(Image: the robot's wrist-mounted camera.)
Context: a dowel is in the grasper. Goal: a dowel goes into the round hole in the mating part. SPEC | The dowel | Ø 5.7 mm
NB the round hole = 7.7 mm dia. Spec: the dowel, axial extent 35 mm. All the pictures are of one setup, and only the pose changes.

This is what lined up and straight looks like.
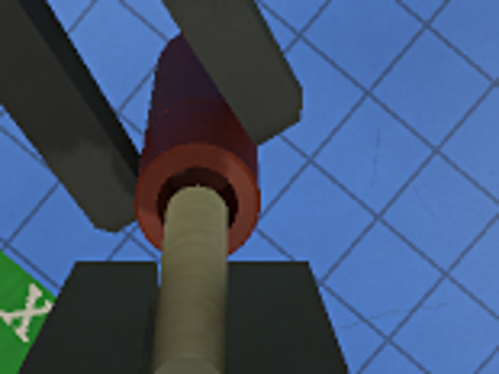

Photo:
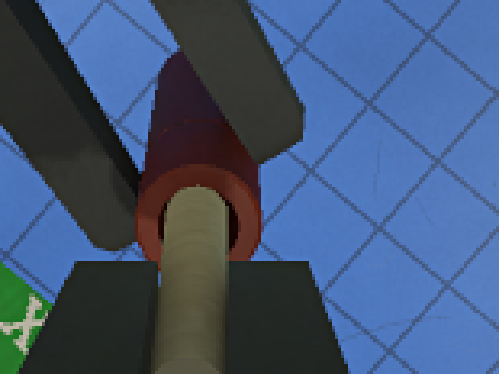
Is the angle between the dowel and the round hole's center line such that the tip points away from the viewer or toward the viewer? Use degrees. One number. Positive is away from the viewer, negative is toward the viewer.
0

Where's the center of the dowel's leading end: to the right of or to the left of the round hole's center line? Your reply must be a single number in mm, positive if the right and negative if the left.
0

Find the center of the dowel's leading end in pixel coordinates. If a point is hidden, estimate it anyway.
[196, 215]

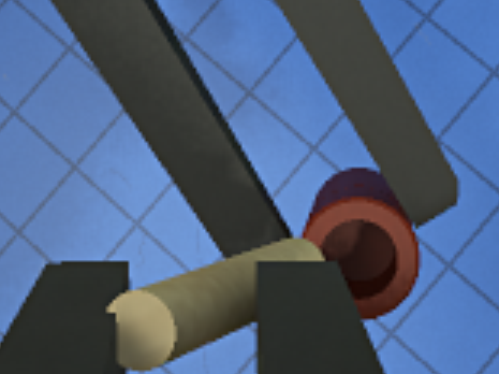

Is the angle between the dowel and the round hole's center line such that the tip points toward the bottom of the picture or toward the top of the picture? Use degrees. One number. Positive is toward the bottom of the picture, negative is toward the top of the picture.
0

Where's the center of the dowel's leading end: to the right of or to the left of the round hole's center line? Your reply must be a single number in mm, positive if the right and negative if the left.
-6

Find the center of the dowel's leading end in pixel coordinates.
[296, 268]

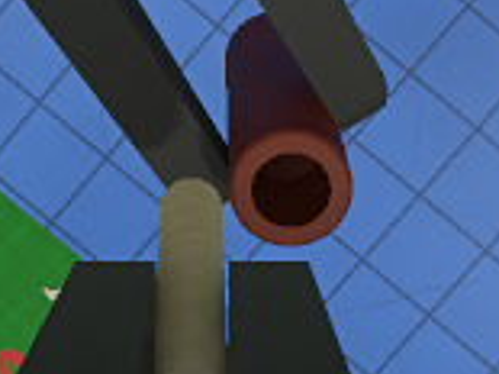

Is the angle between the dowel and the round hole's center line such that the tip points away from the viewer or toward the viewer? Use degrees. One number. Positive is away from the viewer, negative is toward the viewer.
-2

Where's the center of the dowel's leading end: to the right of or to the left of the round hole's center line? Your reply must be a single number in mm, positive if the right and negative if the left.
-9

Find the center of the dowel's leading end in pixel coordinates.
[191, 206]

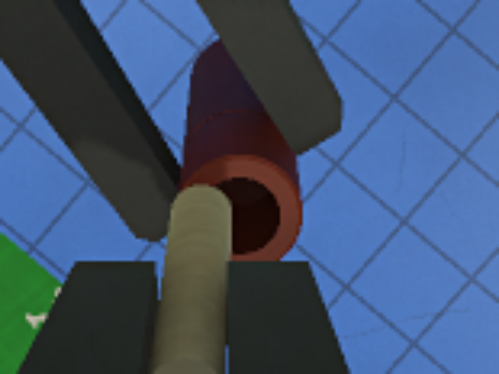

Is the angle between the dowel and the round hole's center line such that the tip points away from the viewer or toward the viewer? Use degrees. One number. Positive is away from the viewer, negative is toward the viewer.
0

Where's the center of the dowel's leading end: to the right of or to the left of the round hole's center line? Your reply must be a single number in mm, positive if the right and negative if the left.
-4

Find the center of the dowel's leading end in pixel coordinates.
[201, 214]

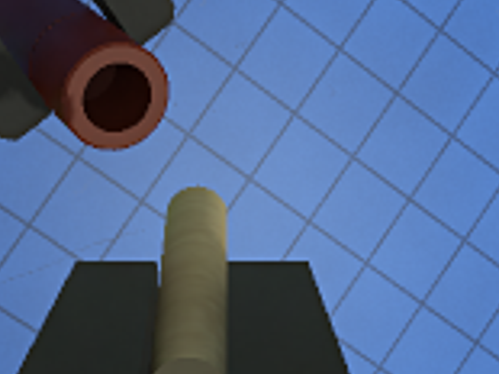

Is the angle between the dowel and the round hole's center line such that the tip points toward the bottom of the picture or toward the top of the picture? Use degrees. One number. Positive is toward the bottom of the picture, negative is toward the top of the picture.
0

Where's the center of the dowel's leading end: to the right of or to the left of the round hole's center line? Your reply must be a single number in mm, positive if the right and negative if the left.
0

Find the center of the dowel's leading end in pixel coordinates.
[196, 215]

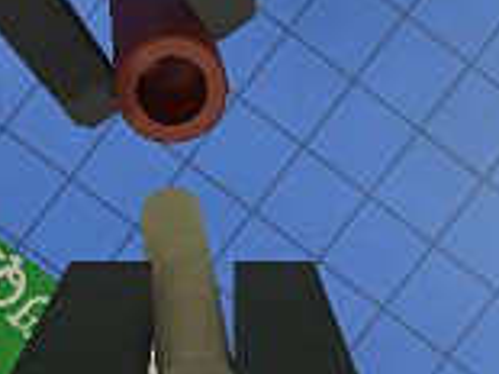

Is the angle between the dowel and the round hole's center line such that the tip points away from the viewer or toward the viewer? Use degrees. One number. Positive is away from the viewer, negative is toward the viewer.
0

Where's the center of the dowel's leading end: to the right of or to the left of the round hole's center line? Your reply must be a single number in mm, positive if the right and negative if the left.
-2

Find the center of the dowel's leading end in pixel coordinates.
[171, 215]
